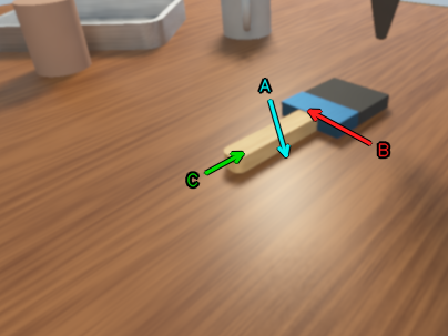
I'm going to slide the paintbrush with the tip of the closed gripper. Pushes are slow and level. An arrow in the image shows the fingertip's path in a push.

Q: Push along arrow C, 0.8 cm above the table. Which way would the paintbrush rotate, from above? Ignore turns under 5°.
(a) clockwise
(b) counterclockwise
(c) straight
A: c
